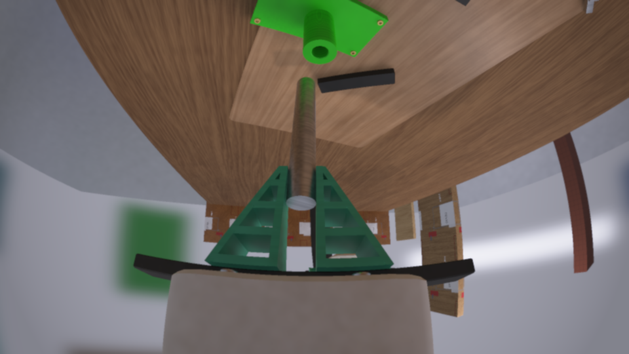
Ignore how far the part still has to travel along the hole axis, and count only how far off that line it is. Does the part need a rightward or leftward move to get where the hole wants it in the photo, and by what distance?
Rightward, 9 mm
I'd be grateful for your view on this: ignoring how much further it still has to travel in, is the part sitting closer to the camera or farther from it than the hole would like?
closer
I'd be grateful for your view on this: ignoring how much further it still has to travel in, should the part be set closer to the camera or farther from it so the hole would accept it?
farther
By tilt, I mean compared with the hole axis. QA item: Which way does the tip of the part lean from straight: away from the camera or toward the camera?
The tip leans 18° away from the camera.
